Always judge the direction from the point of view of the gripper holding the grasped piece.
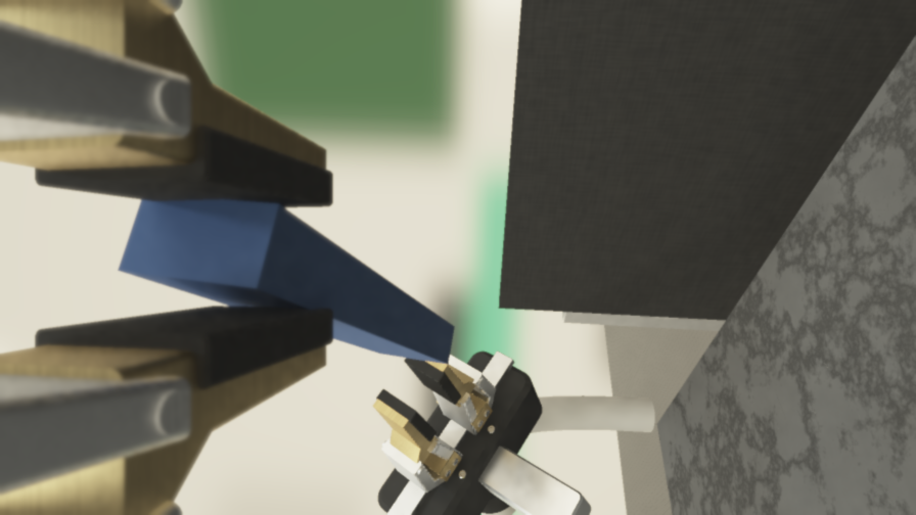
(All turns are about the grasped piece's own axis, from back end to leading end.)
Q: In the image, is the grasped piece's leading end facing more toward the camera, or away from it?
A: away
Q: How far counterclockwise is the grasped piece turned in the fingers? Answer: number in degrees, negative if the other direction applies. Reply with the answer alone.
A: -6
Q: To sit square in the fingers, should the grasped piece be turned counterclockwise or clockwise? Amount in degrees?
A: counterclockwise, 6°
